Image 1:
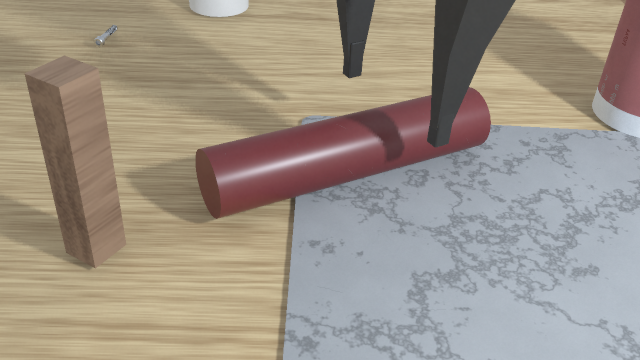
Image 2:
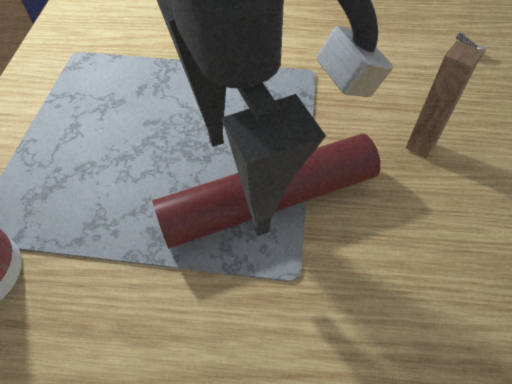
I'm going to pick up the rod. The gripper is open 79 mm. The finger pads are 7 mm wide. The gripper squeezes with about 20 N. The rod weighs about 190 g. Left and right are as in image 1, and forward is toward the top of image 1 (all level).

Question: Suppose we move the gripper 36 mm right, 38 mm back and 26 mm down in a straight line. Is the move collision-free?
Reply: No
